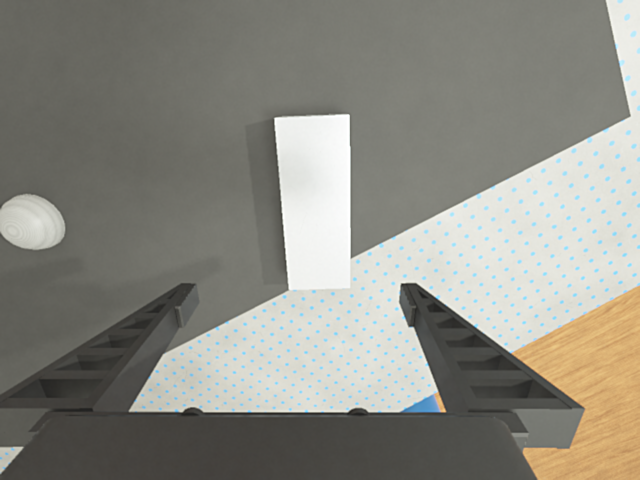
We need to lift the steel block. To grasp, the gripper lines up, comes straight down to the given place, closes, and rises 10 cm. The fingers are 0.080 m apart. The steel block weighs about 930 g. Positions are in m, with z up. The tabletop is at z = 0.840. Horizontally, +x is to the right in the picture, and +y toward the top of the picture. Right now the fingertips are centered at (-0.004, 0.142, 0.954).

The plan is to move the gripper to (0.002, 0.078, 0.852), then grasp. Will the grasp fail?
Yes.

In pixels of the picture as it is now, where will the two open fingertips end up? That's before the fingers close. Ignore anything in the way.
(264, 294) and (370, 294)

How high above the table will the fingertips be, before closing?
0.012 m

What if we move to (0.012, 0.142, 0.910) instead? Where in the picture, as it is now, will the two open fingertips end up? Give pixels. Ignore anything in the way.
(257, 248) and (411, 248)

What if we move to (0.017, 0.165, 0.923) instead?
(260, 214) and (434, 213)
